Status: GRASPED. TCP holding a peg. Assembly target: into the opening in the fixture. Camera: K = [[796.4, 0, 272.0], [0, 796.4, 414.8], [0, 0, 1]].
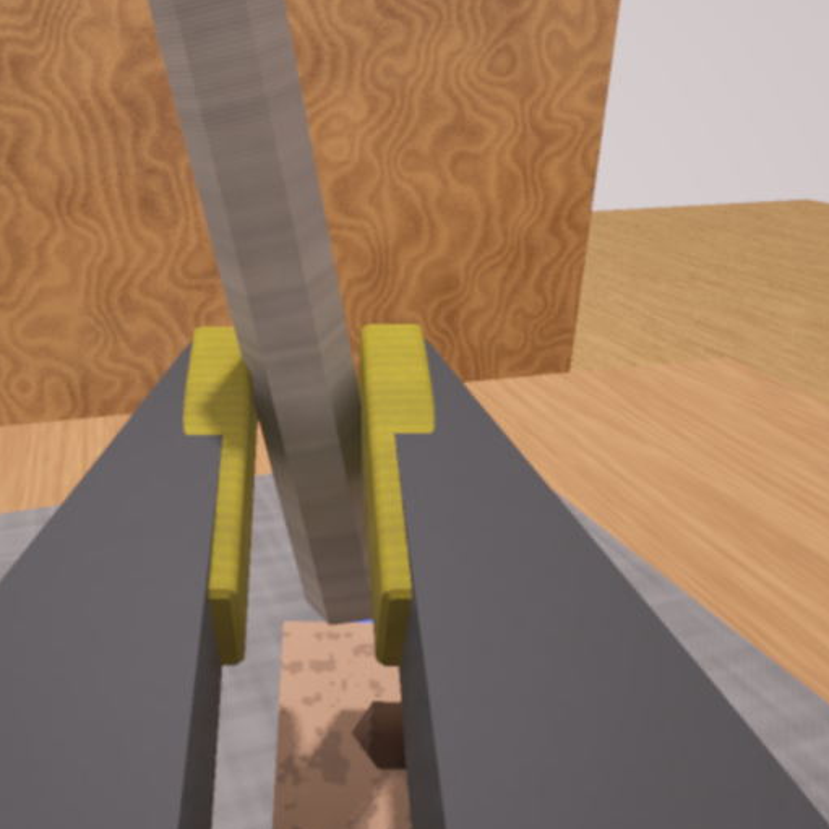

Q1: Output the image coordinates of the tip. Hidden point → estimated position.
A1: (351, 597)

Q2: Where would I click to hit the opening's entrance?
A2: (398, 734)

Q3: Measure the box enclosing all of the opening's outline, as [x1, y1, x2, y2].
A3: [353, 701, 444, 770]

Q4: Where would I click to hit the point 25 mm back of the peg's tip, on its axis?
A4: (308, 407)

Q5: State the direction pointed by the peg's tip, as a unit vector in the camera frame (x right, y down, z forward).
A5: [0.22, 0.86, 0.47]

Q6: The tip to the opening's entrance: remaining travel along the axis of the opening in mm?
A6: 19 mm

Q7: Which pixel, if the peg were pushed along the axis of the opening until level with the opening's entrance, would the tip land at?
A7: (347, 717)

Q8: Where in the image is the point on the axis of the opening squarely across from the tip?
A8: (408, 613)

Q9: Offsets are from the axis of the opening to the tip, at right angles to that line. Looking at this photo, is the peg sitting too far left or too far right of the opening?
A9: It's sitting too far left.

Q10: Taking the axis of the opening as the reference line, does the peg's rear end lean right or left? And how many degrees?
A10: 11 deg left

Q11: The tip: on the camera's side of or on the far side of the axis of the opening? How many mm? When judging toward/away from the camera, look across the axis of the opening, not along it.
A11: 2 mm to the far side

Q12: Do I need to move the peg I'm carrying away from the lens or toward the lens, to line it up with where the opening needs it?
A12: I need to move it toward the lens.

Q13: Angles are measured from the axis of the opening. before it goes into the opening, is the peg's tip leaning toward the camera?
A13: no

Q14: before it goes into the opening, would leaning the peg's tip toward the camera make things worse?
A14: no
